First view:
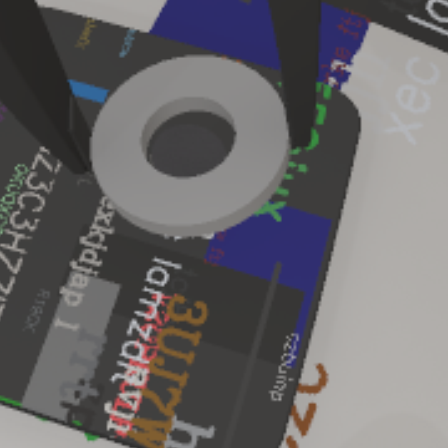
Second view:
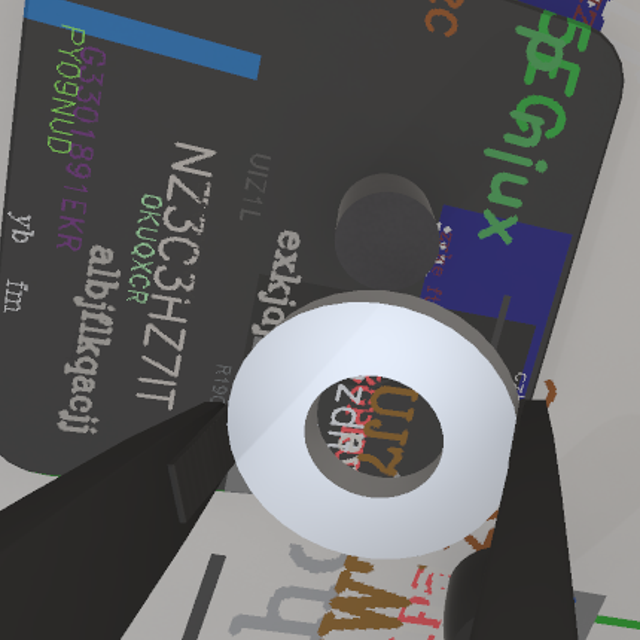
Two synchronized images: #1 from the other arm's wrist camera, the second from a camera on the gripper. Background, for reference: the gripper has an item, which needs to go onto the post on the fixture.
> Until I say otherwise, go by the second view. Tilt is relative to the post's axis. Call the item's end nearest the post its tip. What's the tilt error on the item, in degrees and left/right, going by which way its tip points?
16° right
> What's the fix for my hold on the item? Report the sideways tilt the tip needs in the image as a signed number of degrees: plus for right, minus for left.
-16°
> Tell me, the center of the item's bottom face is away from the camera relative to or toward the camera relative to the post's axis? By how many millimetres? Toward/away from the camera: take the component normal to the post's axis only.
Away, 18.1 mm
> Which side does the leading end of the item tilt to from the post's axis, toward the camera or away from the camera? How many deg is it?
0°
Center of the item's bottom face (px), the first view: [192, 149]
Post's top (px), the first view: [189, 156]
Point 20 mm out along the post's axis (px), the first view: [198, 108]
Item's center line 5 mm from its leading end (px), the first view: [188, 136]
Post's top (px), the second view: [388, 242]
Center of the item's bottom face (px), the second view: [383, 420]
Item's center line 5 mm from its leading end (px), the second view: [374, 438]
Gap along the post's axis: 31.4 mm
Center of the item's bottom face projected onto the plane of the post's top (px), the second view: [380, 338]
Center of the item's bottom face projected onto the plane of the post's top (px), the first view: [178, 222]
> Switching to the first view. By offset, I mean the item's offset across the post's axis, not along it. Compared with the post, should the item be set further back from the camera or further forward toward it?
Further back
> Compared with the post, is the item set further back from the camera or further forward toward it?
Further forward
